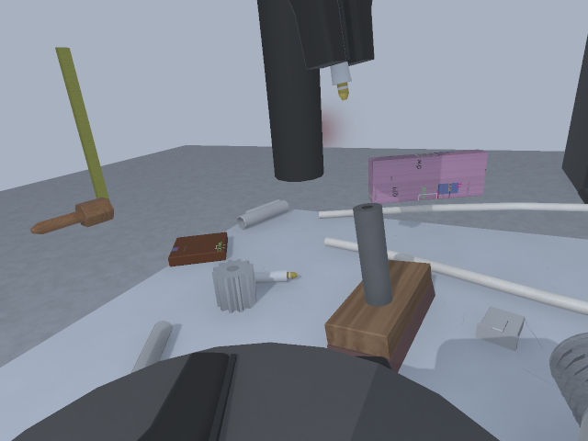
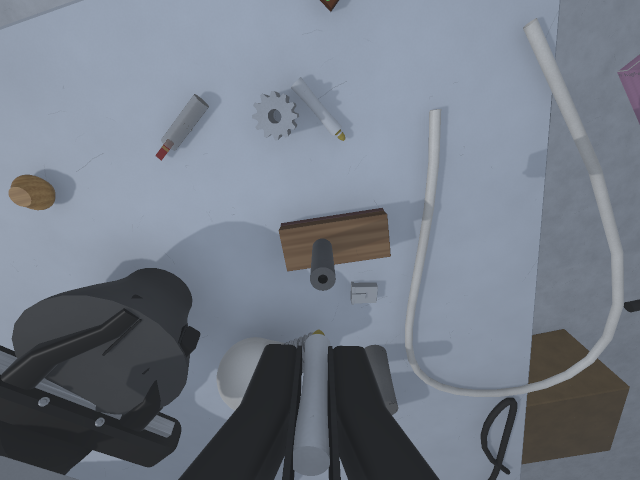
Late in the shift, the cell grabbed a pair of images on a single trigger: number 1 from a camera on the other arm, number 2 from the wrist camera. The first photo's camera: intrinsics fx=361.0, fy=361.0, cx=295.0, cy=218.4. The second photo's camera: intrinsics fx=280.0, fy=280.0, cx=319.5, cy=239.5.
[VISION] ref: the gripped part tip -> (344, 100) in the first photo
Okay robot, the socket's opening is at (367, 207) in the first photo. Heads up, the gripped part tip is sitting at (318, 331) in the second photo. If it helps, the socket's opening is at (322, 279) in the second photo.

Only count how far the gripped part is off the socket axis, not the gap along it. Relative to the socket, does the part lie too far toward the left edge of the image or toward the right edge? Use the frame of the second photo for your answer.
It lies too far toward the left edge.
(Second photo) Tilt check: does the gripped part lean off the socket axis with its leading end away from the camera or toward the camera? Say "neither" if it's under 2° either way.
neither
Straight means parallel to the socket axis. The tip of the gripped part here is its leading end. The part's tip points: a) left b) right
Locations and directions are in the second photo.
b
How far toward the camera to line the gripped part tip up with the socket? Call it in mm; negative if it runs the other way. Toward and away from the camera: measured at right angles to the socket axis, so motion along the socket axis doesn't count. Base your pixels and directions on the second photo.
-3.3
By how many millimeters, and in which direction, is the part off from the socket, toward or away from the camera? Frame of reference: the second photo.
3.3 mm toward the camera
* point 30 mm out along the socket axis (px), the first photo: (359, 140)
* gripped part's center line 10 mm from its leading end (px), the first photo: (340, 75)
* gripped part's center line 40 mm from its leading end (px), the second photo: (310, 450)
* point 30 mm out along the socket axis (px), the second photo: (323, 311)
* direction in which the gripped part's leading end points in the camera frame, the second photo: [0.04, -0.29, 0.96]
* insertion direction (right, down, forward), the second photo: [0.00, -0.31, 0.95]
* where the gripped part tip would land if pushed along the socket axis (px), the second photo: (319, 273)
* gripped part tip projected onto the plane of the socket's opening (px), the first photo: (358, 208)
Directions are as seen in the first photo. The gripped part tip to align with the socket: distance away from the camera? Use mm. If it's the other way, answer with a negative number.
-0.3
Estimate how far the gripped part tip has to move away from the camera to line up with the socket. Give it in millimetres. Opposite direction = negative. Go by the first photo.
-0.3
